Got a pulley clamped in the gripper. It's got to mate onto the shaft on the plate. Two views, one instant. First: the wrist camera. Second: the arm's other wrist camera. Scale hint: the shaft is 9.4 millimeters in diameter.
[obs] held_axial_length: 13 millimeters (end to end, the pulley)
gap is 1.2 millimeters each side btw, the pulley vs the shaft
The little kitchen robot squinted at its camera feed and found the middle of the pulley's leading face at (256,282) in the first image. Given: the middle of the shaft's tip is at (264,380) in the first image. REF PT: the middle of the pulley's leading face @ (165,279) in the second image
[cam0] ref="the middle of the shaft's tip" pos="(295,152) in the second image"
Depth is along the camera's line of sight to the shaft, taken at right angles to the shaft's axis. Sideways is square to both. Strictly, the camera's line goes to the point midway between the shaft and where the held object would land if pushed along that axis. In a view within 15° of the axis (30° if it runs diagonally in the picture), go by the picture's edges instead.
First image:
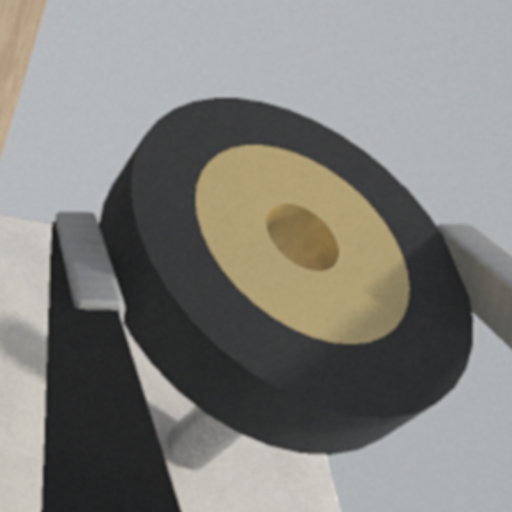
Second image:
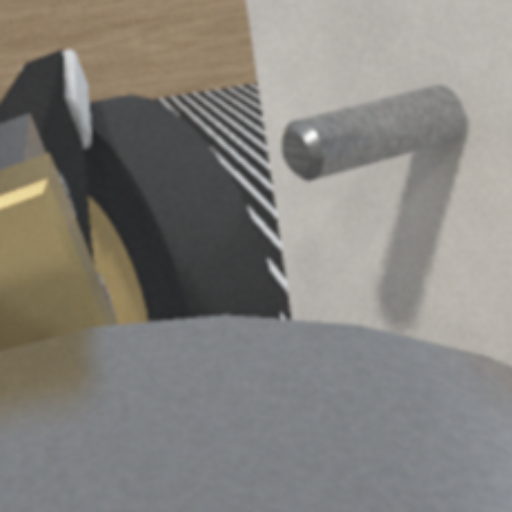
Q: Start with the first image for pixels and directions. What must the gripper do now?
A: Shift the pulley 11.8 mm toward the bottom of the picture and 8.1 mm away from the viewer. Then slide it straight on.
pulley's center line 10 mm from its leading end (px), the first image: (290,248)
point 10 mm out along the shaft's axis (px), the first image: (294,354)
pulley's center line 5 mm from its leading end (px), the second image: (135,288)
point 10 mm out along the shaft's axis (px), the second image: (241,166)
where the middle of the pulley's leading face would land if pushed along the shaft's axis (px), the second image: (294,239)
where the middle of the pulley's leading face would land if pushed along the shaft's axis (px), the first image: (190,351)
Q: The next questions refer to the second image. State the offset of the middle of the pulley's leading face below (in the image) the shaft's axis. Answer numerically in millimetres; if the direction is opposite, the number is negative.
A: 12.3
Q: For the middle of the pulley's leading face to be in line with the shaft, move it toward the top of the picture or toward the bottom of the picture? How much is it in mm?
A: up, 12.3 mm
